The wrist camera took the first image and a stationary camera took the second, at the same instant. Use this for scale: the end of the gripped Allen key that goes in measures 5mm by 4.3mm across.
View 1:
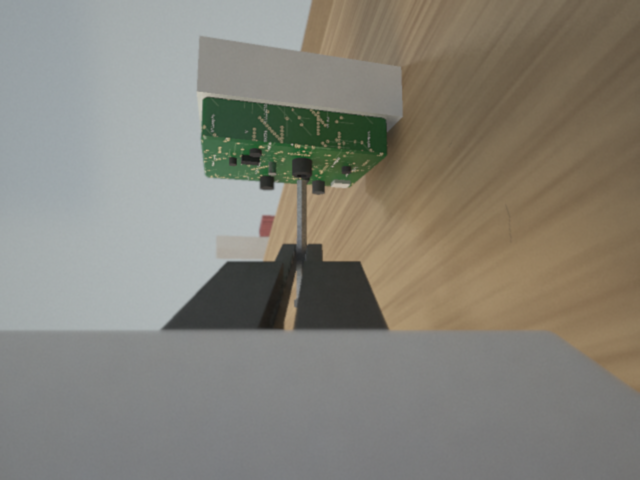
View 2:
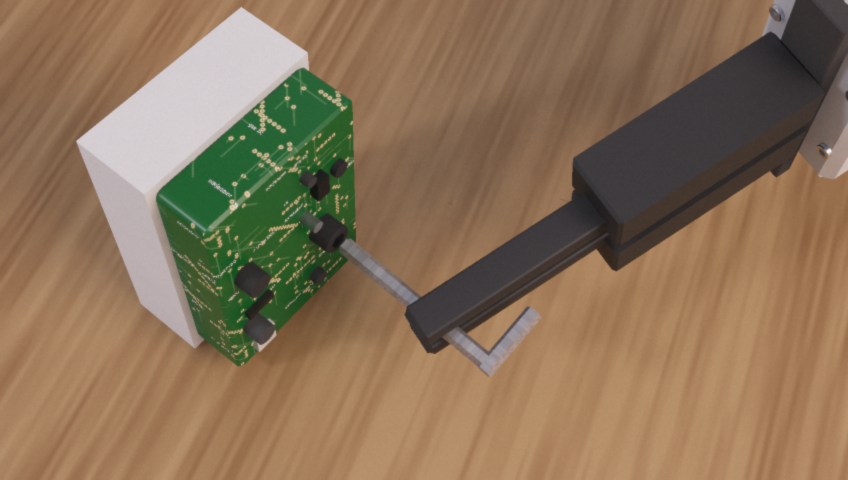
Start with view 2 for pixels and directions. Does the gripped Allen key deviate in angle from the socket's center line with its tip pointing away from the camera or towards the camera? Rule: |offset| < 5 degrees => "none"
none
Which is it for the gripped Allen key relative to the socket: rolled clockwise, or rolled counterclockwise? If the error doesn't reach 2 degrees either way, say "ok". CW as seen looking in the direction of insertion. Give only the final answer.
counterclockwise
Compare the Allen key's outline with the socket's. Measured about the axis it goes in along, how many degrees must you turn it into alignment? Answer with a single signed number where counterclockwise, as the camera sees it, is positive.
-14 degrees
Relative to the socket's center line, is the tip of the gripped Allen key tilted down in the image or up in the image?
up
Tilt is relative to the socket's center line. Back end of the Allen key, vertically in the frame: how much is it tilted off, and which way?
3°, down
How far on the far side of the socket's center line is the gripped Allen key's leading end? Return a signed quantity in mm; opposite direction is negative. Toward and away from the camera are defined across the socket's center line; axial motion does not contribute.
-0.1
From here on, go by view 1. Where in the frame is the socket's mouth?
(302, 175)
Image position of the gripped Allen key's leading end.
(301, 180)
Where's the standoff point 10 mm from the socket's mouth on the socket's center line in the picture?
(301, 197)
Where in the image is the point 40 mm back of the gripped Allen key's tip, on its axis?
(301, 270)
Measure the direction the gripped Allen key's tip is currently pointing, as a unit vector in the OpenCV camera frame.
[0.00, -0.99, 0.10]
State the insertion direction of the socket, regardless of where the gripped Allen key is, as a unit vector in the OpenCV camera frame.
[0.00, -0.99, 0.15]
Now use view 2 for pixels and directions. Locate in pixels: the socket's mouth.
(338, 240)
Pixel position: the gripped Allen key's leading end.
(344, 244)
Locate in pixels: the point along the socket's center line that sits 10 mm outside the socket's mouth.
(365, 260)
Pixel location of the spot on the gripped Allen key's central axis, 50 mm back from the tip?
(480, 357)
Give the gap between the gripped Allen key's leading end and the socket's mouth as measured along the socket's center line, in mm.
2.1 mm
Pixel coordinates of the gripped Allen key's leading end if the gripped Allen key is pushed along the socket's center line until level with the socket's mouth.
(338, 240)
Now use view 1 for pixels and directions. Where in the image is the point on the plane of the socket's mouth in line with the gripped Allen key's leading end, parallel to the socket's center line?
(301, 175)
